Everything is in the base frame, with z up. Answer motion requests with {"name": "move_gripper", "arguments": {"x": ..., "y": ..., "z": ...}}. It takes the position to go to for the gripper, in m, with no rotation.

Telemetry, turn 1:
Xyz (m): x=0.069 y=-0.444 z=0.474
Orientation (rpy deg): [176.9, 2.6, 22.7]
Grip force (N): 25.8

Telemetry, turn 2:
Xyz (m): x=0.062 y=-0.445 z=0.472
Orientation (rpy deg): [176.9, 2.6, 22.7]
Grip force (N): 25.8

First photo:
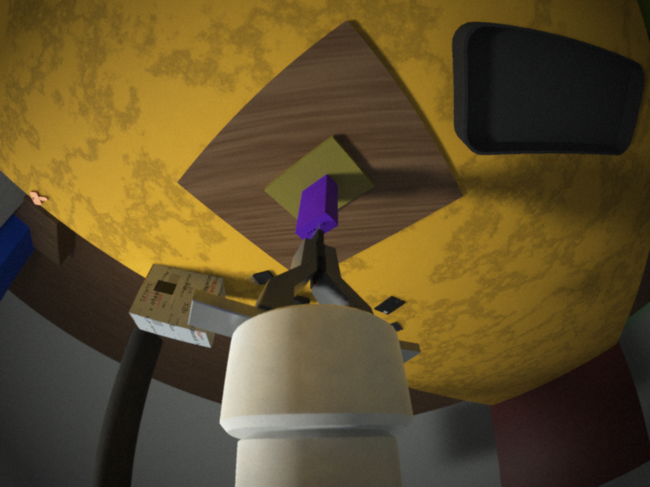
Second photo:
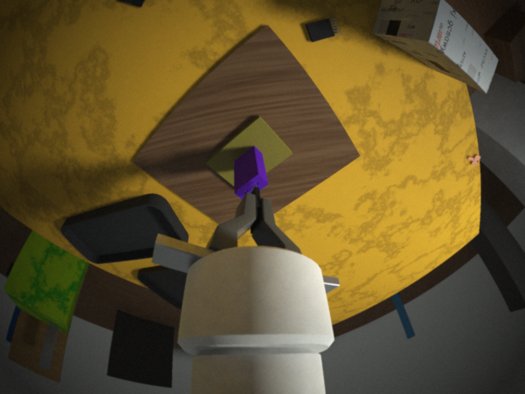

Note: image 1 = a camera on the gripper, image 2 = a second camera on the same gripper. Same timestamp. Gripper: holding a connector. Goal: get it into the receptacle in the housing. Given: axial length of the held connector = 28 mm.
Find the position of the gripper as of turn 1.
x=0.069 y=-0.444 z=0.474
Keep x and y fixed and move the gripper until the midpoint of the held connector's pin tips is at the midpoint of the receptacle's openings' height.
{"name": "move_gripper", "arguments": {"x": 0.062, "y": -0.445, "z": 0.471}}
